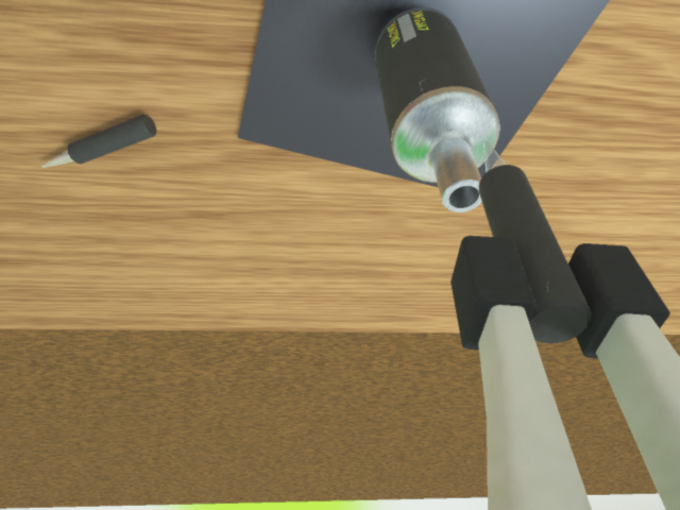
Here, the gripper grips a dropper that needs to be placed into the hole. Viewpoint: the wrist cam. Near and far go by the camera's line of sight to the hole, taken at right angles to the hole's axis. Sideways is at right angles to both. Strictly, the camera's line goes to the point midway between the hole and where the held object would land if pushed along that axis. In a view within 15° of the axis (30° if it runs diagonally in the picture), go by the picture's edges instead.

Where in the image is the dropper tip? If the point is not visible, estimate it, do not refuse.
(485, 143)
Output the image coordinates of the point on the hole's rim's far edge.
(468, 206)
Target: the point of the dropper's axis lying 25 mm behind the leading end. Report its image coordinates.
(503, 187)
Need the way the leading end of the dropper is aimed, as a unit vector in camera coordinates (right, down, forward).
[0.06, -0.64, 0.76]
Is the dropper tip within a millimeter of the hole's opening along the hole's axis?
yes
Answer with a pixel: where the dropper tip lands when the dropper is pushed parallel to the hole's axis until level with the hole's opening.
(485, 142)
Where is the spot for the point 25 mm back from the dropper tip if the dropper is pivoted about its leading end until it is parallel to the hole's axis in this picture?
(509, 198)
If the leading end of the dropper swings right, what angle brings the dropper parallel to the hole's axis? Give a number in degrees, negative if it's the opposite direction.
-1.2
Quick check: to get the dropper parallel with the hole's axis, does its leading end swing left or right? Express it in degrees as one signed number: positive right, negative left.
-1.2
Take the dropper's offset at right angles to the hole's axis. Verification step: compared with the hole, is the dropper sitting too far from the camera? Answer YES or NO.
NO
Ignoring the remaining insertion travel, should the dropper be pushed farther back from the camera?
Yes.
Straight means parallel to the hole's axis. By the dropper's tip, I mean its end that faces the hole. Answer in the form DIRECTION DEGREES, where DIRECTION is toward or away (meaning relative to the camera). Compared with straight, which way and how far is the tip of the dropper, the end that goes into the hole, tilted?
away 9.9
